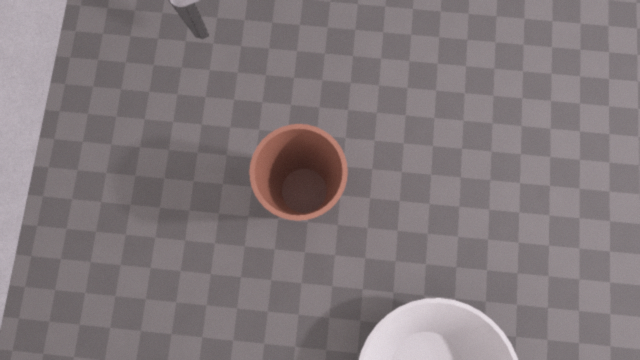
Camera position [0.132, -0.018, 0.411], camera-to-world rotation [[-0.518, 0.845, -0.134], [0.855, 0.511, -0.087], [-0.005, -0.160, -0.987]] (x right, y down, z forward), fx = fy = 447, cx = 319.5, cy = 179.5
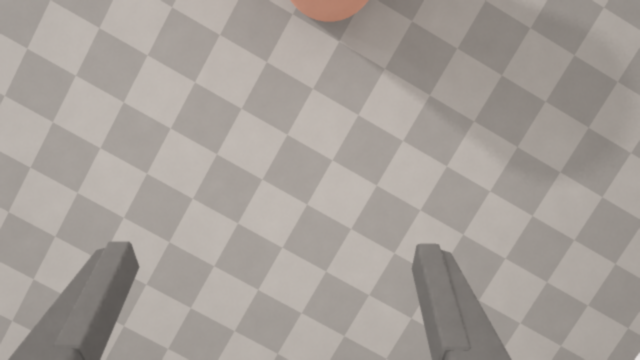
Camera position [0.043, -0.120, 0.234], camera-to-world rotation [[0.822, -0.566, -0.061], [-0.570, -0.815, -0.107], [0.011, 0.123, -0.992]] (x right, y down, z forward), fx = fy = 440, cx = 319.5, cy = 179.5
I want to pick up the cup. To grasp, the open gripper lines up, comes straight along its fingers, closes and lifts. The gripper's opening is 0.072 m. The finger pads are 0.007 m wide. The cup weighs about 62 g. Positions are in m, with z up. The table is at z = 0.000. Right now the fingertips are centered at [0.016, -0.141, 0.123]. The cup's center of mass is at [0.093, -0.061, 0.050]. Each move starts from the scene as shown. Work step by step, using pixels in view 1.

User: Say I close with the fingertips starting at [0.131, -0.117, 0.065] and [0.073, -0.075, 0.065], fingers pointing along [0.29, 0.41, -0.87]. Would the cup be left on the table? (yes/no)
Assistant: Open fingertips: [214, 184] and [298, 148]
Their height above the table: 0.065 m
Way in: a finger hits the cup at [294, 134].
Answer: yes

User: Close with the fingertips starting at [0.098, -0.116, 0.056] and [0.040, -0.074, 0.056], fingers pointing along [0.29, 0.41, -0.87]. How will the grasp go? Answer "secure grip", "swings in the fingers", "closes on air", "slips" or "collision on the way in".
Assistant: Open fingertips: [240, 152] and [321, 118]
Their height above the table: 0.056 m
Way in: clear.
Between the pads: nothing. They close 0.010 m to the side of it.
Answer: closes on air
